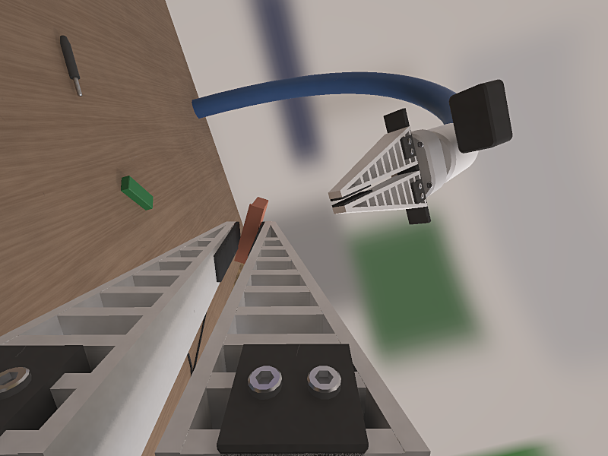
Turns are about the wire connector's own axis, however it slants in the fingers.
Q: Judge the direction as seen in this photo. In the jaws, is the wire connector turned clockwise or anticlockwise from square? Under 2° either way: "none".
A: Clockwise
